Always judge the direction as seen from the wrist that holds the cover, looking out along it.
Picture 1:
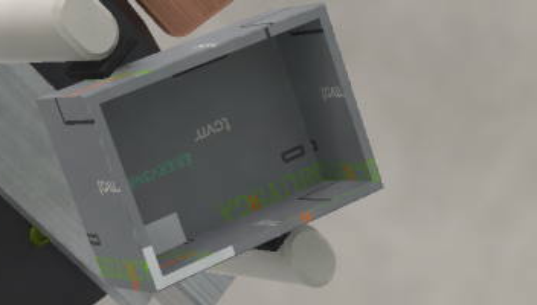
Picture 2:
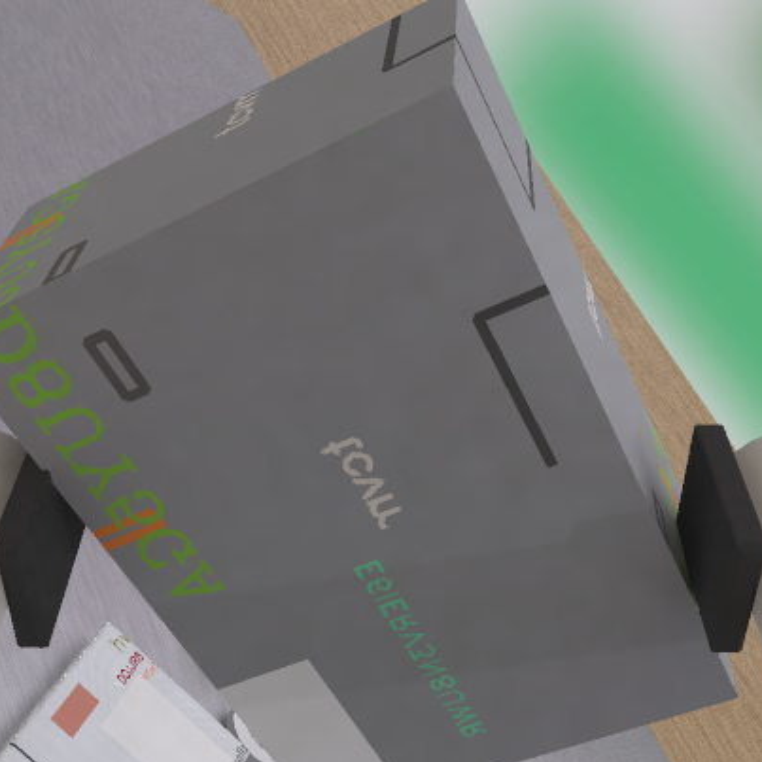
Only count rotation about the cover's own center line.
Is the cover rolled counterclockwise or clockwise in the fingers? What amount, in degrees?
counterclockwise, 27 degrees

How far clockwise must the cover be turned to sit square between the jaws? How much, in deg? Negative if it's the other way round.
27
